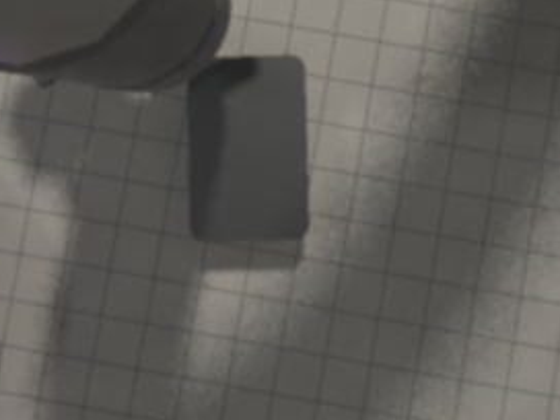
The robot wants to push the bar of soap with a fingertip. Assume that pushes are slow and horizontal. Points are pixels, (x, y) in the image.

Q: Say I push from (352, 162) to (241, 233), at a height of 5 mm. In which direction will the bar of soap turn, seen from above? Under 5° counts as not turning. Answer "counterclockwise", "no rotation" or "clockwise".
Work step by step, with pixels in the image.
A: In the image, it goes mostly left.
The center of mass is at (250, 146).
The push's line passes below the center of mass.
Pushing left, below the center of mass, turns it clockwise.
Answer: clockwise
